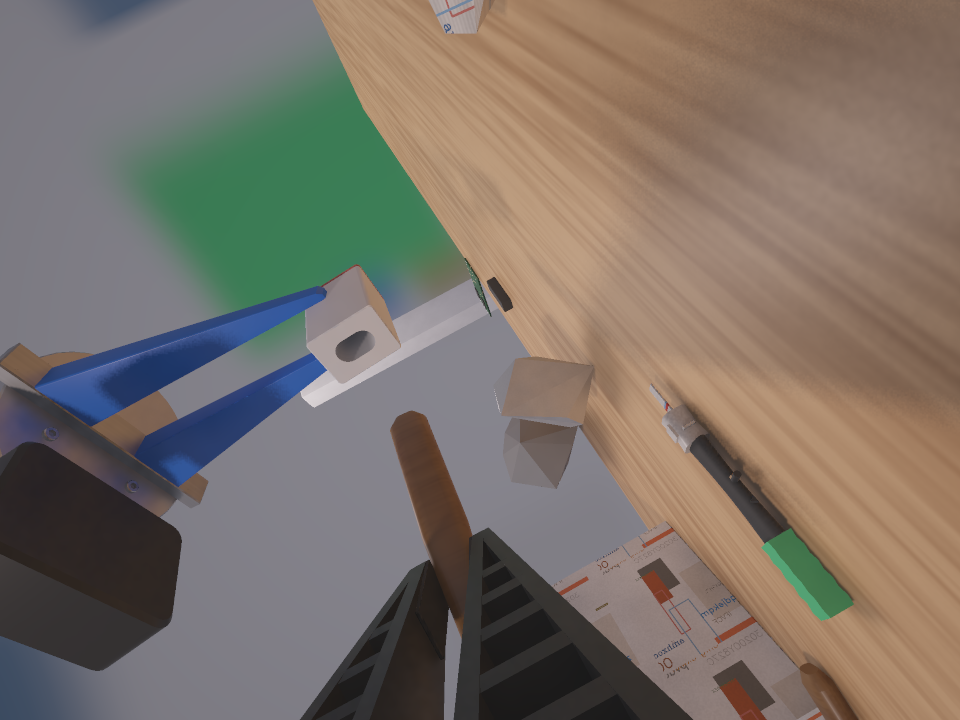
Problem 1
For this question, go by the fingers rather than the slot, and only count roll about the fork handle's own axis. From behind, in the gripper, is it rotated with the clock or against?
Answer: with
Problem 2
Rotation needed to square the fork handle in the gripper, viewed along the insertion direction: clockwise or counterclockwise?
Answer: Counterclockwise
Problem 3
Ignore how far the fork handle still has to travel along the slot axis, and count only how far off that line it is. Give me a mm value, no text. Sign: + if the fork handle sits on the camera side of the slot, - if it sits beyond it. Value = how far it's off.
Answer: -21.2
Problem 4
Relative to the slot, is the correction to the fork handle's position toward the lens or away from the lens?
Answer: Toward the lens
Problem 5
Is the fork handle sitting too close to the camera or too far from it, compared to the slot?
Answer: Too far
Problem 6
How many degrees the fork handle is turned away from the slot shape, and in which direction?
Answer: 10° clockwise
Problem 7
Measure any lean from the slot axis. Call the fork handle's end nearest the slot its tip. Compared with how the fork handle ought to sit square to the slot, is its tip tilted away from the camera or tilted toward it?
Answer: Toward it
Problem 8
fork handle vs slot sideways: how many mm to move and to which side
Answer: 9.3 mm, left
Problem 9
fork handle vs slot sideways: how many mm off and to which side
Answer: 9.3 mm, right
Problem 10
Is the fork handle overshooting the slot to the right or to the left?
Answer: right
